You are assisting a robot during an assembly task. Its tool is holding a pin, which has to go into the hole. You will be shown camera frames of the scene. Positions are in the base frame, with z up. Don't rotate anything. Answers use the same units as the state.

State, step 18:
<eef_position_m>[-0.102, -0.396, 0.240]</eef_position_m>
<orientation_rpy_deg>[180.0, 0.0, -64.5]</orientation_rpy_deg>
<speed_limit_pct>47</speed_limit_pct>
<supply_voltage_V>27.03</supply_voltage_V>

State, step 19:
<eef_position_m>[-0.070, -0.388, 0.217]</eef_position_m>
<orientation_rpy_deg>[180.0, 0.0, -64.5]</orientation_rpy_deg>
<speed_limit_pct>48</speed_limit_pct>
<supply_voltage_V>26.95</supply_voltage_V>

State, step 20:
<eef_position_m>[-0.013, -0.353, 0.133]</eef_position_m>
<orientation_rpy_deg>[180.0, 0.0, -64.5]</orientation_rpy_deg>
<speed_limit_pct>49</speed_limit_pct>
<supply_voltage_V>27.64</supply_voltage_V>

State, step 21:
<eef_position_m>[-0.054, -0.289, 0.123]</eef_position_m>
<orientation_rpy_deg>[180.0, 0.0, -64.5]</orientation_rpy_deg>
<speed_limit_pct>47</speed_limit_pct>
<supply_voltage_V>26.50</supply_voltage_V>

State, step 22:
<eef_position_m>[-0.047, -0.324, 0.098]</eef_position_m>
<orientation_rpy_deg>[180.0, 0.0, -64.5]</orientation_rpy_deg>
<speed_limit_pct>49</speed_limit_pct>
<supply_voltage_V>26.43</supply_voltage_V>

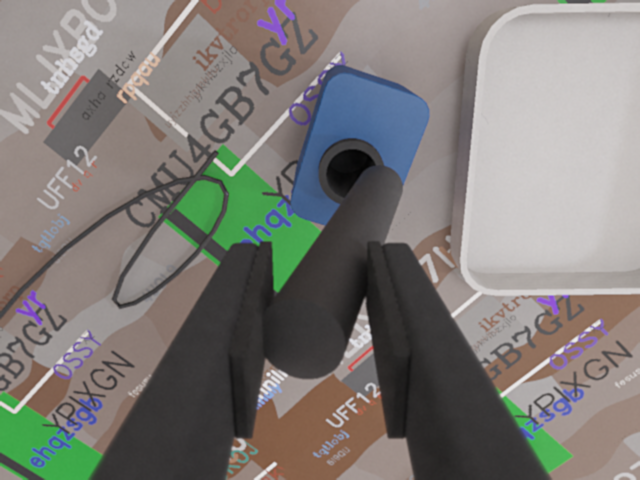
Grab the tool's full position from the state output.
[-0.047, -0.324, 0.098]
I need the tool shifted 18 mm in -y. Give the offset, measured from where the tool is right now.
[0.000, -0.018, 0.000]
